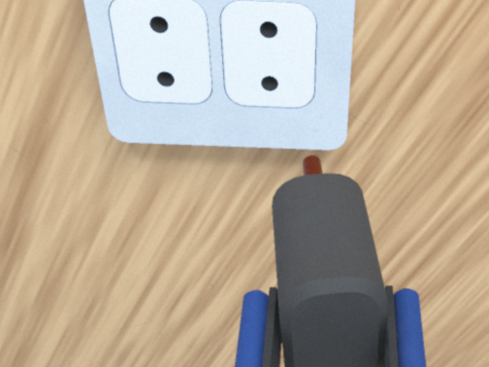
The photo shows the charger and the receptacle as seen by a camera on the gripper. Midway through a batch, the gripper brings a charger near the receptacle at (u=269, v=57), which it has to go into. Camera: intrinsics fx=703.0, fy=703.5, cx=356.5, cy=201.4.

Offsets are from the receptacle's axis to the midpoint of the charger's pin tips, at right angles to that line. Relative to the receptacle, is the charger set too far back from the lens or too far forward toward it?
Too far forward toward the lens, 2.3 mm.
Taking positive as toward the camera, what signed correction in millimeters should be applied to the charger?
-2.3 mm
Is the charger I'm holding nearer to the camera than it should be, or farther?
It's nearer than it should be.
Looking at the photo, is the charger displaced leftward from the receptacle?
No
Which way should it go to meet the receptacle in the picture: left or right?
Left
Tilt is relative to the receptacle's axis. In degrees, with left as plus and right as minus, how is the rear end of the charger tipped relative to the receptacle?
-7°
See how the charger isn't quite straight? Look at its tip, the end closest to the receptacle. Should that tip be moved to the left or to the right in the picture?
Right
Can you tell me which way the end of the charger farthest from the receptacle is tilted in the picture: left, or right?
Right
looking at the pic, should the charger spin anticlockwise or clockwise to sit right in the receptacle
clockwise
